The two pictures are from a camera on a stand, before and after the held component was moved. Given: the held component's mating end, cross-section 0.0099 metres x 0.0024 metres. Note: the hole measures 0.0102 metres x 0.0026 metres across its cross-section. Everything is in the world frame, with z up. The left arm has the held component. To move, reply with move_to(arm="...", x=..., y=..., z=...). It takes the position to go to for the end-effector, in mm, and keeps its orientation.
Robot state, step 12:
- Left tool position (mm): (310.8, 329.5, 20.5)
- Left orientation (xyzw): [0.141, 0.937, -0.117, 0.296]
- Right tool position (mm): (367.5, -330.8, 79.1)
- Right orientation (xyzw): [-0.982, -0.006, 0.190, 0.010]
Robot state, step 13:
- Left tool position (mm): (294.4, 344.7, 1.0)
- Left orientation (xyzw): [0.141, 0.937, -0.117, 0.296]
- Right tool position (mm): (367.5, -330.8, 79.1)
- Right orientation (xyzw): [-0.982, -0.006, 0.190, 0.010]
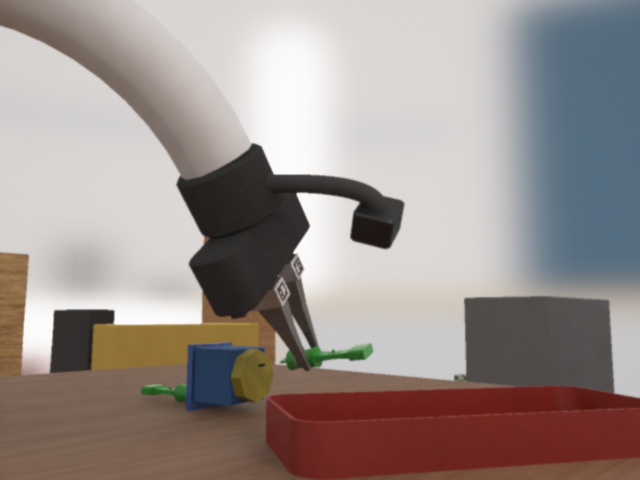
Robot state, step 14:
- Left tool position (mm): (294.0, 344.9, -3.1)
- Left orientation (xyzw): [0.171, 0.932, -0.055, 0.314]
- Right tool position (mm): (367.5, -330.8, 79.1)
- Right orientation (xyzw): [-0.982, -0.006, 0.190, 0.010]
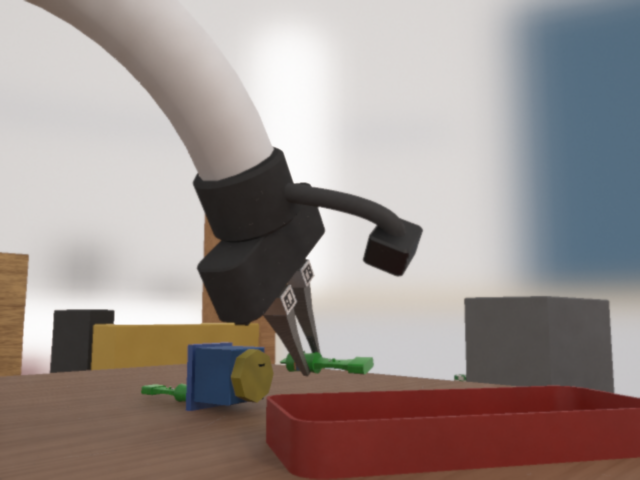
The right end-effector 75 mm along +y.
move_to(arm="right", x=367.5, y=-255.8, z=79.1)
